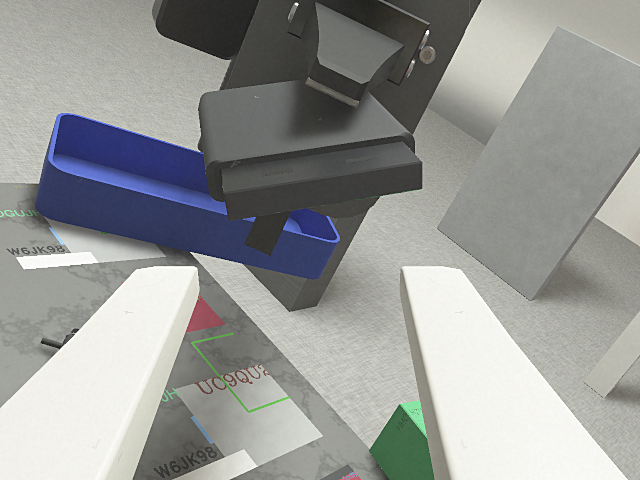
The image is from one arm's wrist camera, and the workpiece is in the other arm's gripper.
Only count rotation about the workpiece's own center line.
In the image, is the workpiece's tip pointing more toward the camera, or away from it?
toward

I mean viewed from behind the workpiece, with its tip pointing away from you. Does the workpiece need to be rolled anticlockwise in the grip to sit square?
yes

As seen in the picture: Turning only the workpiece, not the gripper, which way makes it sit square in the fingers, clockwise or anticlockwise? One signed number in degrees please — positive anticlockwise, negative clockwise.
-29

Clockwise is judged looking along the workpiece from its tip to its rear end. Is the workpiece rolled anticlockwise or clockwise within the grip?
anticlockwise

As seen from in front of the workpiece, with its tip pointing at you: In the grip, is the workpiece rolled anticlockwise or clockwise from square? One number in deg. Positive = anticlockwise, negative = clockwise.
29
